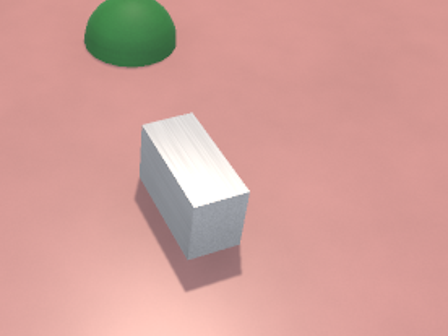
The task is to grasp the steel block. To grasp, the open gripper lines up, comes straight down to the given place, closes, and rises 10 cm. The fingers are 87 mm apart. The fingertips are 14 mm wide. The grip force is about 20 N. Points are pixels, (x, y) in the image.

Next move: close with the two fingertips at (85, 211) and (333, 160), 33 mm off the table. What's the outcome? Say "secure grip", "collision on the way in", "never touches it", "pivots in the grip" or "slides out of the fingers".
never touches it
